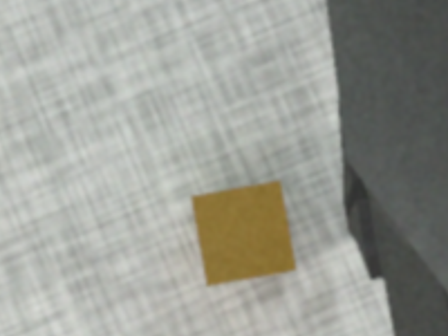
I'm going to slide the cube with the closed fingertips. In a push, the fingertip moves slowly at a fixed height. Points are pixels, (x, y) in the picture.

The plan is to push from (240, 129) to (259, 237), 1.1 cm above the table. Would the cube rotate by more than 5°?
Yes

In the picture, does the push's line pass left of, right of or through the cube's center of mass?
Right of it

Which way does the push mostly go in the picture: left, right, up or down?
down
